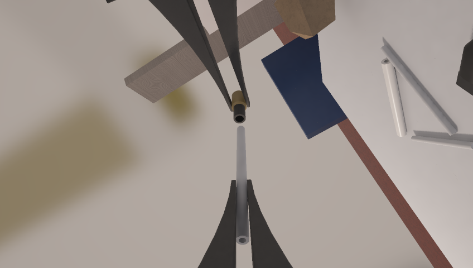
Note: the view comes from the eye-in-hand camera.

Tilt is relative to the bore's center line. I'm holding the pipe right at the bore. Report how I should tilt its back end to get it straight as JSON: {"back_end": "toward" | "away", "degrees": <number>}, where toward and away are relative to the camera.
{"back_end": "away", "degrees": 15}

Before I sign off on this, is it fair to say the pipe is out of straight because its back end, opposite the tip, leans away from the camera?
No

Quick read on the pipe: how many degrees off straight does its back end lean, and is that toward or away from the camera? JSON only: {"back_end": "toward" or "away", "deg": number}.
{"back_end": "toward", "deg": 15}

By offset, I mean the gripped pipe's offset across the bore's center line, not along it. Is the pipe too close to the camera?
Yes.

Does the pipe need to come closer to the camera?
No.
